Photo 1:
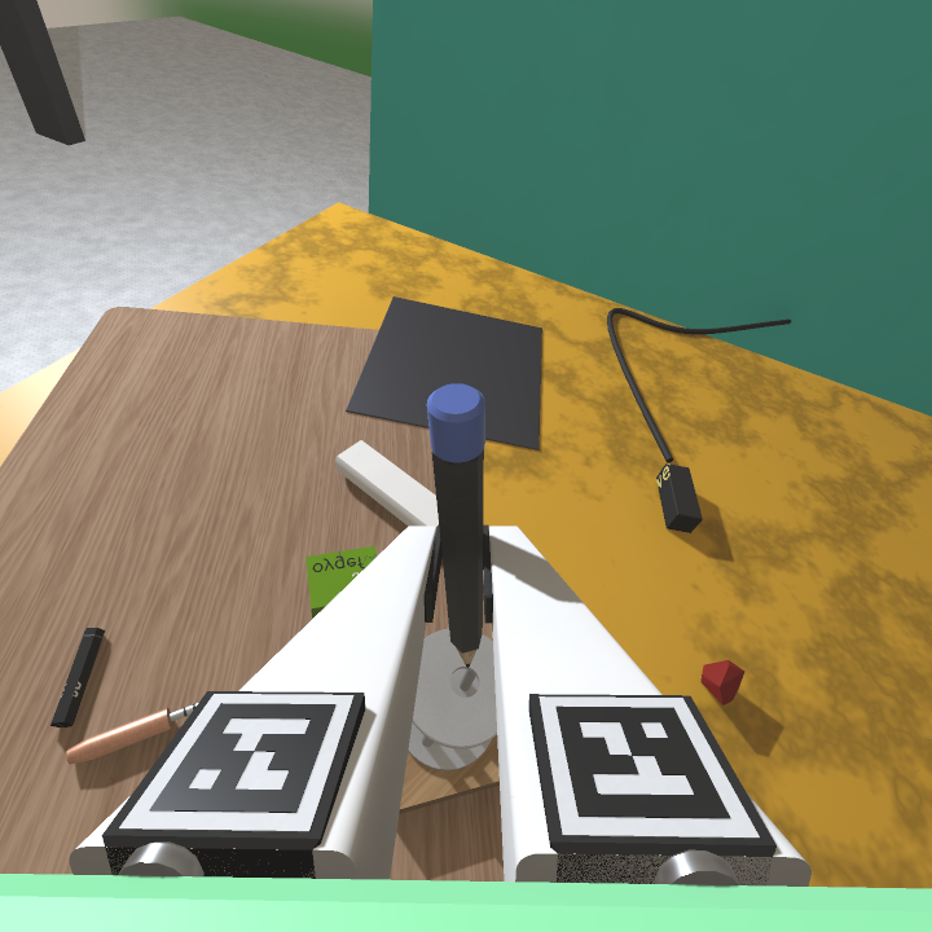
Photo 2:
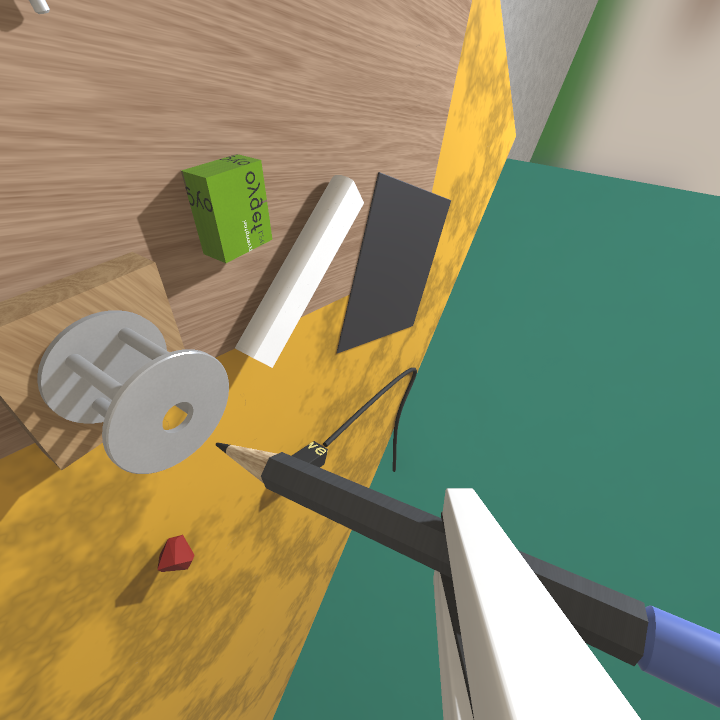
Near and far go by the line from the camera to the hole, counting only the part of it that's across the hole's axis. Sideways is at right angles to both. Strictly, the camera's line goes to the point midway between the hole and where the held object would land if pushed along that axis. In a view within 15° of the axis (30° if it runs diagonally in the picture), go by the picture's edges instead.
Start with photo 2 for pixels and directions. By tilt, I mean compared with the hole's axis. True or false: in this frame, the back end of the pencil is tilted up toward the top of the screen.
True

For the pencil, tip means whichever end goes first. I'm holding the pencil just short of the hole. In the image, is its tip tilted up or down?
Down

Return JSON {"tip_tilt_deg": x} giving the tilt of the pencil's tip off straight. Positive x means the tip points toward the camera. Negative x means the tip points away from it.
{"tip_tilt_deg": -8}

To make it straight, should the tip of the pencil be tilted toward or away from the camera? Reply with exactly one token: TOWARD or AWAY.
TOWARD

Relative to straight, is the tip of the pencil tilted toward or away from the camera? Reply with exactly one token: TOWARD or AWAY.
AWAY

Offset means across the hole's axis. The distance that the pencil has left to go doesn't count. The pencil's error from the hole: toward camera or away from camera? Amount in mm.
Toward camera, 2.8 mm.
